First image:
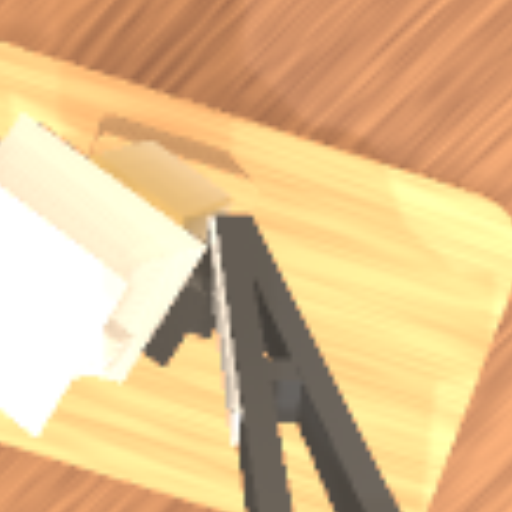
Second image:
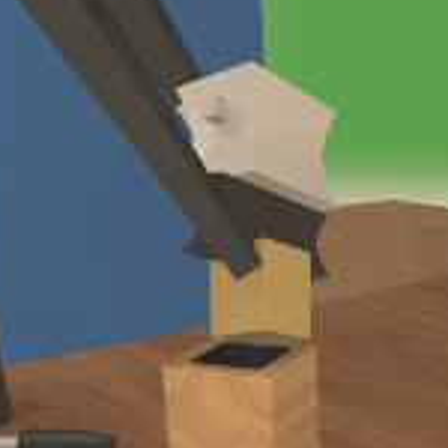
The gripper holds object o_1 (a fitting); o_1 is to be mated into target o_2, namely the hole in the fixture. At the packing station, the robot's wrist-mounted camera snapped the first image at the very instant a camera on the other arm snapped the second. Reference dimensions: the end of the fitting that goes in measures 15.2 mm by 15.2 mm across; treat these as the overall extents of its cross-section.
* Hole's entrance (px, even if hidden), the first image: (154, 240)
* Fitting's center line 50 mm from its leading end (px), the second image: (259, 106)
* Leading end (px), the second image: (261, 338)

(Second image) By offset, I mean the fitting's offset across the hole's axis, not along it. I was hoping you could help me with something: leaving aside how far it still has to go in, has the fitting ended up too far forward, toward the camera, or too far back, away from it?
forward

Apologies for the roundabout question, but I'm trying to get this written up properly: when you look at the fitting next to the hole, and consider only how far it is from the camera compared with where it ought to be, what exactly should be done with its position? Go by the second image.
Move it farther from the camera
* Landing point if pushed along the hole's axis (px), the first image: (165, 207)
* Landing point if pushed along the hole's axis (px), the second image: (262, 357)
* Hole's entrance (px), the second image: (241, 354)

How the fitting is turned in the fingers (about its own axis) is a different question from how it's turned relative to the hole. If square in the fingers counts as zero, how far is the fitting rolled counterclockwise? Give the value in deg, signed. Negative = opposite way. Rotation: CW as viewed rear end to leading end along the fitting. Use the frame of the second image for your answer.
-32.0
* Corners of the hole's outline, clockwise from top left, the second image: (190, 361), (226, 342), (290, 348), (258, 369)
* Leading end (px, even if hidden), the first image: (166, 211)

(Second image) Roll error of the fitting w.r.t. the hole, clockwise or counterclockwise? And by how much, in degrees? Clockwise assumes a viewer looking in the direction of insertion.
Clockwise, 13.9°

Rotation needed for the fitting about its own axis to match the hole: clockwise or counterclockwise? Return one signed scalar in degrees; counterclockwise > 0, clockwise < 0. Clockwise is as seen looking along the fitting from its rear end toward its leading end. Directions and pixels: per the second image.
+13.9

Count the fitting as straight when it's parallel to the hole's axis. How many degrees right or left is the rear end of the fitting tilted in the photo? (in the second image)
2.6° right.

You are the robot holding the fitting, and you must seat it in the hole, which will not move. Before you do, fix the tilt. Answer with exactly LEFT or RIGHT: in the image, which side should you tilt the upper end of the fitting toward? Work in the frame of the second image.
LEFT
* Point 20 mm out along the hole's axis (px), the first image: (158, 264)
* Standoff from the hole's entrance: 4 mm

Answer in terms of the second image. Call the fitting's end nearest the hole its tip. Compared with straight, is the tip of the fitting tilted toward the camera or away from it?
The tip is tilted 24.7° toward the camera.
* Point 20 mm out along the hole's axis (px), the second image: (236, 261)
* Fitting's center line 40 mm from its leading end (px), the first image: (30, 263)

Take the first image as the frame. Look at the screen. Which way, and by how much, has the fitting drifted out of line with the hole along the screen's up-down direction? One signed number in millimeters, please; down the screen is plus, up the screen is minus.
-5 mm

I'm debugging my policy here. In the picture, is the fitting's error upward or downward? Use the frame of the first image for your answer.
Upward
